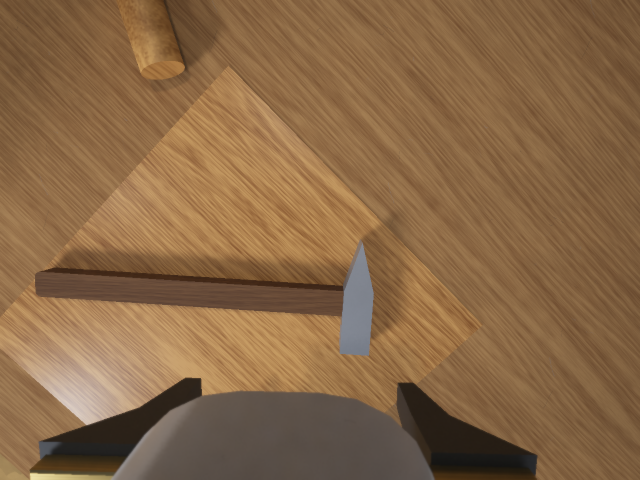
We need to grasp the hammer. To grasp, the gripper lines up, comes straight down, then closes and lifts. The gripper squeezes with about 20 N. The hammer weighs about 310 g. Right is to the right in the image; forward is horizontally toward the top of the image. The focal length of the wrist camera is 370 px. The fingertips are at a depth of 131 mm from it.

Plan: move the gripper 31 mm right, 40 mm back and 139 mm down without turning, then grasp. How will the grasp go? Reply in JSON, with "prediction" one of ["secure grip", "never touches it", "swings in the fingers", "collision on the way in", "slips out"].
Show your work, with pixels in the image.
Open fingertips: (309, 341) and (403, 343)
Their height above the table: 30 mm
Way in: clear.
Between the pads: nothing. They close 8 mm short of it.
Answer: {"prediction": "never touches it"}

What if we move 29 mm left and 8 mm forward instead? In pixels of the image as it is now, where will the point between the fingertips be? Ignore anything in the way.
(215, 368)

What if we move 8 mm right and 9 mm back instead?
(321, 417)
